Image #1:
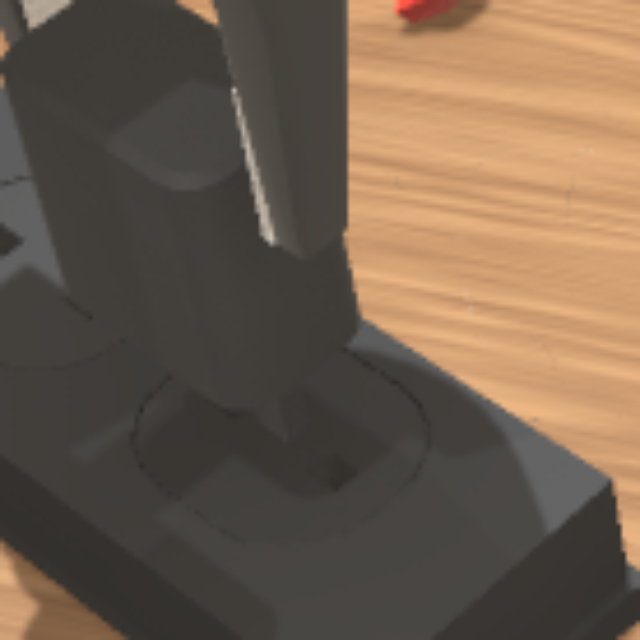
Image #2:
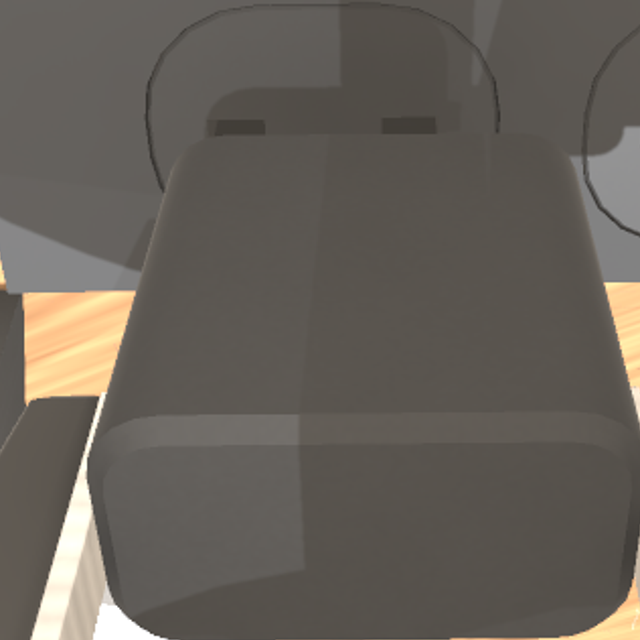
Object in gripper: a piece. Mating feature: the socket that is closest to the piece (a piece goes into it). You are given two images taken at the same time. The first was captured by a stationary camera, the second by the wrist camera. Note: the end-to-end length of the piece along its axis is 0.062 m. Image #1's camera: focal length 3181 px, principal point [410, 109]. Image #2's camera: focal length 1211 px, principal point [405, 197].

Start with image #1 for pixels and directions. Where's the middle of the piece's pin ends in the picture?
[233, 391]

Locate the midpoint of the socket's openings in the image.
[279, 434]

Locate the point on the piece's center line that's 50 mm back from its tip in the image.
[169, 141]

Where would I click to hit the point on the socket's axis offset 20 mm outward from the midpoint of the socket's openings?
[254, 339]

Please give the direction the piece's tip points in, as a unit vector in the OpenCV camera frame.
[0.14, 0.73, 0.67]

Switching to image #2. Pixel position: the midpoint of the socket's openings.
[323, 135]

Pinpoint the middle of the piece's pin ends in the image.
[376, 148]

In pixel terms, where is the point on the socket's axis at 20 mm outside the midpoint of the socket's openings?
[318, 222]

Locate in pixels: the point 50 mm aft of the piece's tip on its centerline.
[371, 436]

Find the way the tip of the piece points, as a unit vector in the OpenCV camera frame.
[-0.01, -0.54, 0.84]

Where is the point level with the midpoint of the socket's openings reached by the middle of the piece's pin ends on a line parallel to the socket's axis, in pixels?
[375, 123]

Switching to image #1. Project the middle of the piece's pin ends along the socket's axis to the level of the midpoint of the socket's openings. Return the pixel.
[241, 420]

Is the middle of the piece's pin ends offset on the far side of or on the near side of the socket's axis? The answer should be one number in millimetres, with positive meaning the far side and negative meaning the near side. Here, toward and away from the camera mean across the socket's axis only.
4.8
